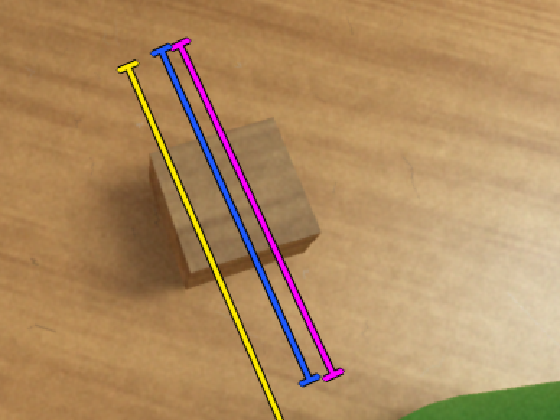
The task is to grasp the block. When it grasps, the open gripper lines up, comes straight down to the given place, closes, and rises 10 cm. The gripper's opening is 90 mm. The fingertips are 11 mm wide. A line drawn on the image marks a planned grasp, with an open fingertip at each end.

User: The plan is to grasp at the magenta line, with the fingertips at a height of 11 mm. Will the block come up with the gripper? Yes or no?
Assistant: Yes
